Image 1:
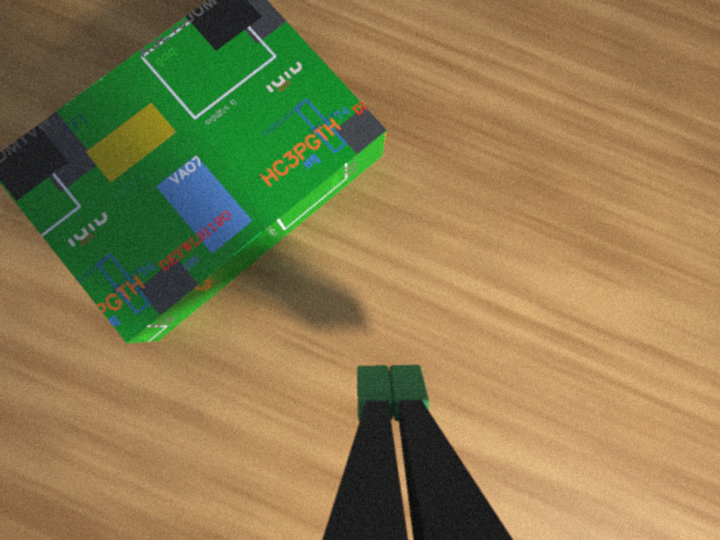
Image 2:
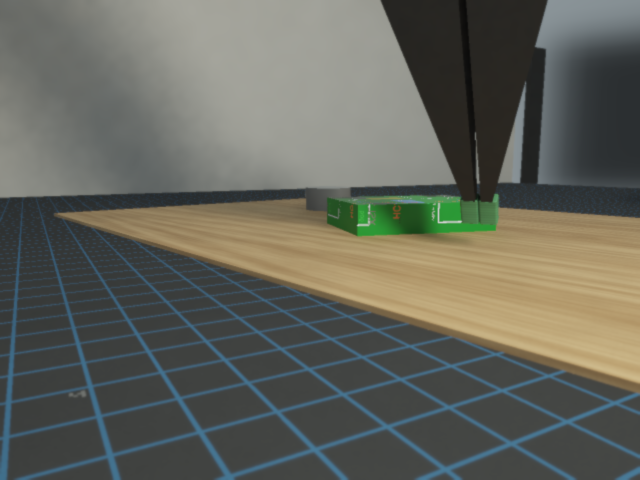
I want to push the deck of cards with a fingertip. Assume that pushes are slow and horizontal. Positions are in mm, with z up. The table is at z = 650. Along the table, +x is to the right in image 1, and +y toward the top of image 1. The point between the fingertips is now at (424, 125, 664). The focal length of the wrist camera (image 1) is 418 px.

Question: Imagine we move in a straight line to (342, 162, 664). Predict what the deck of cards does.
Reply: It slides, and turns clockwise by about 30° (seen from above).
